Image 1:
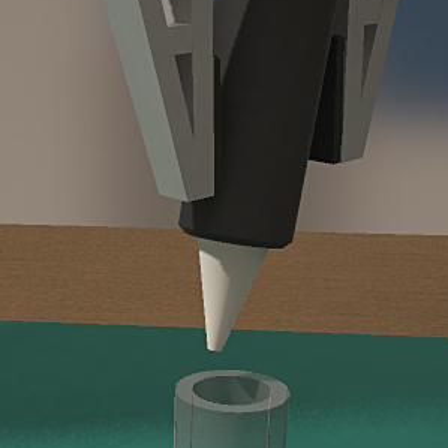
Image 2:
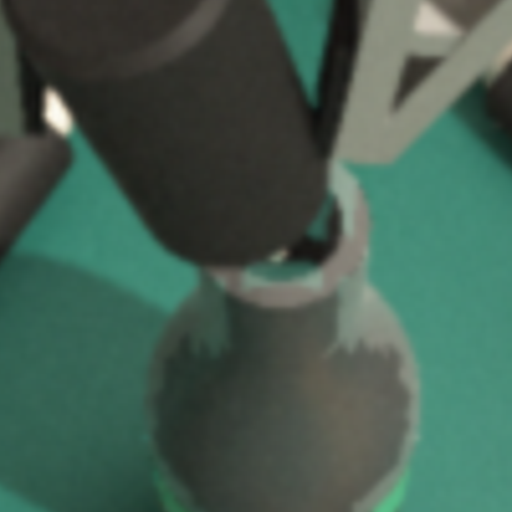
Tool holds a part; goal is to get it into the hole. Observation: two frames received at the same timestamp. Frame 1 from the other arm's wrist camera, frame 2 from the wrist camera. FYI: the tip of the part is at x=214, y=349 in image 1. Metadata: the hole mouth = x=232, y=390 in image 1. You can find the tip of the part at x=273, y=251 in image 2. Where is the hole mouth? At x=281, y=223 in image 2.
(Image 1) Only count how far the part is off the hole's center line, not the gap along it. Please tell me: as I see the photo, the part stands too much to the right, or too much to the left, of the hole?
Too much to the left
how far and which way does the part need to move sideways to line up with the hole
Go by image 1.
3 mm right
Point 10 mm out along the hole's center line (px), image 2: x=280, y=177
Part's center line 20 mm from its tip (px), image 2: x=222, y=157
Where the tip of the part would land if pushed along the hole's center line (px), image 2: x=273, y=270
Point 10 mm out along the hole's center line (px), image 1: x=235, y=322
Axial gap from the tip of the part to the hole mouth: 5 mm
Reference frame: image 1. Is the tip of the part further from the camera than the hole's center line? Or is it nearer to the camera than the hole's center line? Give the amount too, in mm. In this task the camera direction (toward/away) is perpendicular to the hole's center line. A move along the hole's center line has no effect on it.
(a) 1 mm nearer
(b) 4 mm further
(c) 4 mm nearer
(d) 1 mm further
b
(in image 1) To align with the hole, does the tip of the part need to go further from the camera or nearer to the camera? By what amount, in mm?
Nearer, 4 mm
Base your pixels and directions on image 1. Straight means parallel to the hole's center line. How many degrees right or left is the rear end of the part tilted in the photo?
7° right.
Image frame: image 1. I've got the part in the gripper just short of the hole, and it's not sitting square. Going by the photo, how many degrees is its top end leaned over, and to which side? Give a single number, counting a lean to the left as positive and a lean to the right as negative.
-7°
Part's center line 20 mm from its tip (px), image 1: x=239, y=208
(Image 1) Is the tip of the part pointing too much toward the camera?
Yes
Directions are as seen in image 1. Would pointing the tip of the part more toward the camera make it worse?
Yes
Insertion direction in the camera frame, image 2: [0.18, 0.45, 0.88]
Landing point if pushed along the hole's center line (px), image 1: x=213, y=379
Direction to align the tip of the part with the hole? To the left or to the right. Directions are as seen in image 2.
Right
